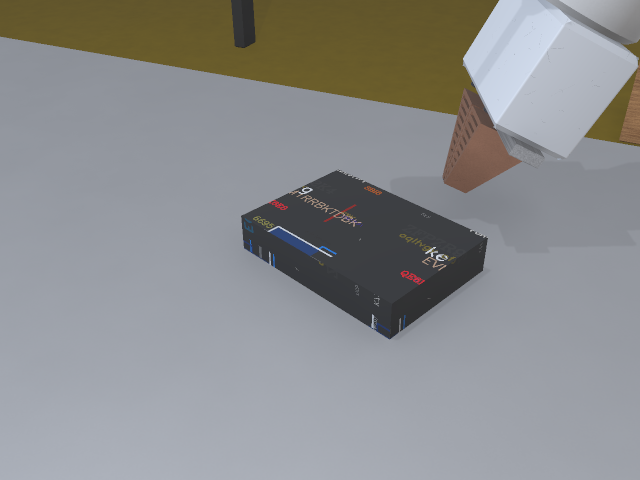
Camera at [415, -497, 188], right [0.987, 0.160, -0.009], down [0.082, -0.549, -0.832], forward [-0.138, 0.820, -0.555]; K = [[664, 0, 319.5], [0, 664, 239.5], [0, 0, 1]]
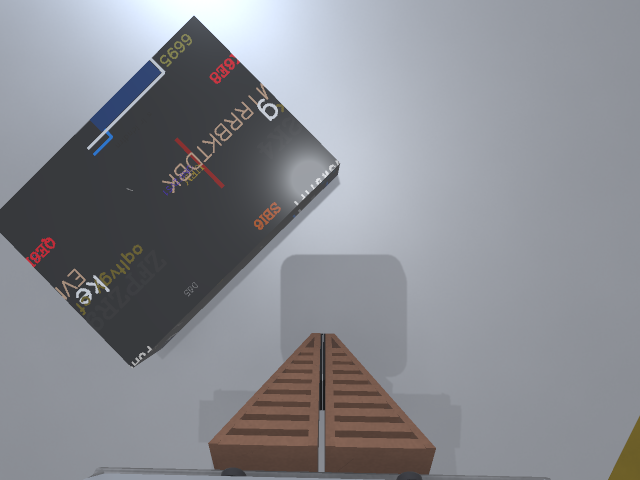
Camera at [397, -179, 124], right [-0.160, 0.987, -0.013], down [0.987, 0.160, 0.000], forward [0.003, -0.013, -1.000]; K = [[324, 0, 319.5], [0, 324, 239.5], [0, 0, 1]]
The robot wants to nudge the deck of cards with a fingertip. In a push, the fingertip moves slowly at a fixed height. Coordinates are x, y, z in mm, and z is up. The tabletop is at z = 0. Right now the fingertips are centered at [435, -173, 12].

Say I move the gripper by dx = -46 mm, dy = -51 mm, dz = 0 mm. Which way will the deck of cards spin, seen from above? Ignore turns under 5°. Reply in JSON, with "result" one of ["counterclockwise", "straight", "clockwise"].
{"result": "counterclockwise"}

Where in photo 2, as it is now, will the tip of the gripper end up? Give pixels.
[201, 194]

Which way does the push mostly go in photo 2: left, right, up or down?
up
